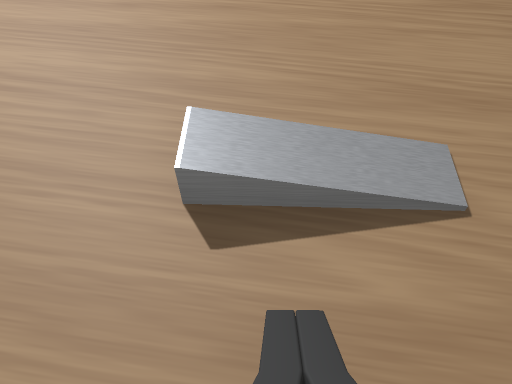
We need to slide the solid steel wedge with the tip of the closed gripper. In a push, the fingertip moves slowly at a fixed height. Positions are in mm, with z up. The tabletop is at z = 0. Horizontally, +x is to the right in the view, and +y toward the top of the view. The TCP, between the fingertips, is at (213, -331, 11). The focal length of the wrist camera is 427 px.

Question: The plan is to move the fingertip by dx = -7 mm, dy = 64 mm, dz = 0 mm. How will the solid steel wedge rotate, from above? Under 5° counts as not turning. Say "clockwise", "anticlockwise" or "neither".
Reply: clockwise

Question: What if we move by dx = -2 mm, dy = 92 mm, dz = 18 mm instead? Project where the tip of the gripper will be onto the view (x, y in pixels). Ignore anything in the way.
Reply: (279, 90)

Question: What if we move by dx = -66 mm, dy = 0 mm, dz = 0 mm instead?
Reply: (78, 329)
